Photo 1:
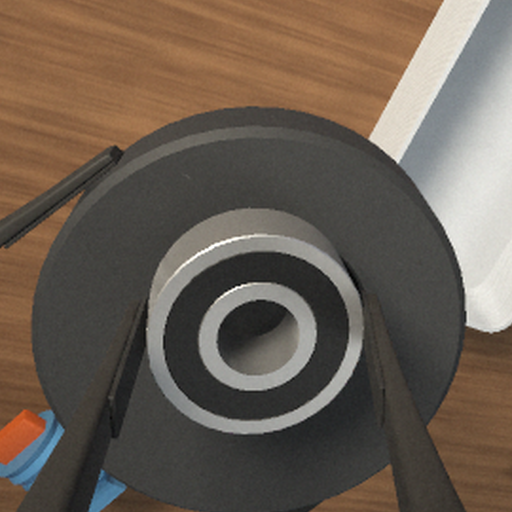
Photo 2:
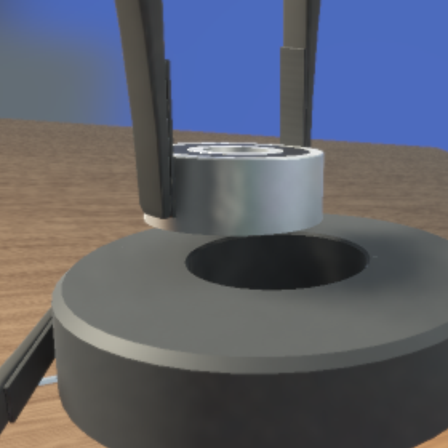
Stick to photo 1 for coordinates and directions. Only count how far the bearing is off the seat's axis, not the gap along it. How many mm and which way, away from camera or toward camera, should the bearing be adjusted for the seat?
9.6 mm away from the camera.
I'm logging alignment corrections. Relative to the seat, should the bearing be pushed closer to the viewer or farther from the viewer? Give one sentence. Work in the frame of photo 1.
It should be pushed farther from the viewer.
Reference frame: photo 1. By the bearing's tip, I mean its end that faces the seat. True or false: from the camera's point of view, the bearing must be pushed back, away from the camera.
True
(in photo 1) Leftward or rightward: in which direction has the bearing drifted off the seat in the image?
Leftward
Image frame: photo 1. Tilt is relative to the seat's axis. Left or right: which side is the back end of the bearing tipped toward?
Right
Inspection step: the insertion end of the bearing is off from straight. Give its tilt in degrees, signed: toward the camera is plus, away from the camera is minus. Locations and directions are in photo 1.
-2°
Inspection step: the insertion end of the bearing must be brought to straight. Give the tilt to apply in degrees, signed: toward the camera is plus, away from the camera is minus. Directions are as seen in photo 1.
2°
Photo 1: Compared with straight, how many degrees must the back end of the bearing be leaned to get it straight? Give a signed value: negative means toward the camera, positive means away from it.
+2°
